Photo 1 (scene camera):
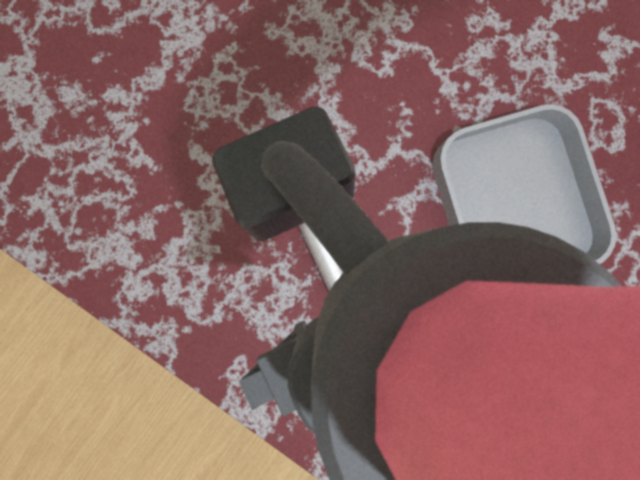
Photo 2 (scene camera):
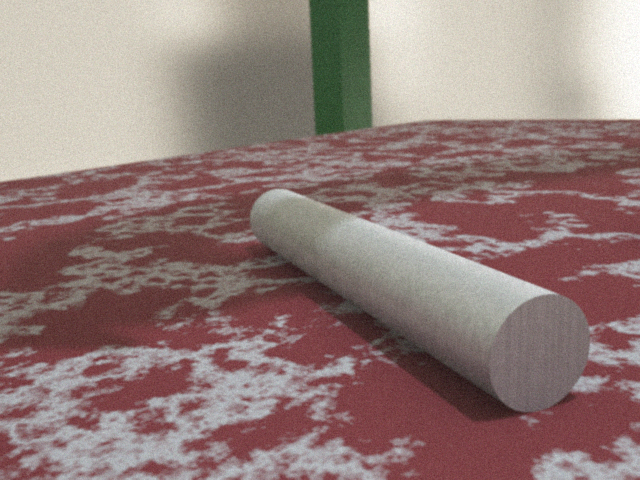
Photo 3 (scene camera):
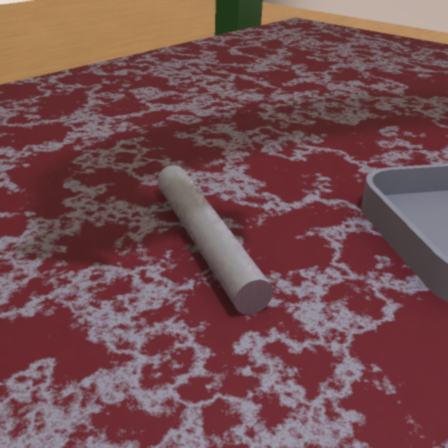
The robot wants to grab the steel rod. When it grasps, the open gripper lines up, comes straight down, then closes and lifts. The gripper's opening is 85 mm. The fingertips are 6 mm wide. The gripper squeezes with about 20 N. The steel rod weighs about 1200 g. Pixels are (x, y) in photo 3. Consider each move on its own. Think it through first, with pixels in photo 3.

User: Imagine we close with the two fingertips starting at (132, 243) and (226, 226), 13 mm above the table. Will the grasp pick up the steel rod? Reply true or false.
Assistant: Way in: clear.
The fingers overlap it by 18 mm from their tips.
Width at the pads: 30 mm
Once gripped, the pads press on it head-on.
Weight: about 1200 g
Center of mass: (206, 228), 1 mm horizontally from the middle of where it's gripped
The pads can hold that.
Answer: true

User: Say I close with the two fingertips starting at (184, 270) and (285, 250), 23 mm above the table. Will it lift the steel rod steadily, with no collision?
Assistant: Way in: clear.
The fingers overlap it by 8 mm from their tips.
They meet a corner or a slope.
That's too steep for friction to hold.
Answer: No

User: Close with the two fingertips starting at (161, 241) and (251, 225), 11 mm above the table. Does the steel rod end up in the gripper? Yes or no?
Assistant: Way in: clear.
The fingers overlap it by 20 mm from their tips.
Width at the pads: 30 mm
Once gripped, the pads press on it head-on.
Weight: about 1200 g
Center of mass: (206, 228), 1 mm horizontally from the middle of where it's gripped
The pads can hold that.
Answer: Yes
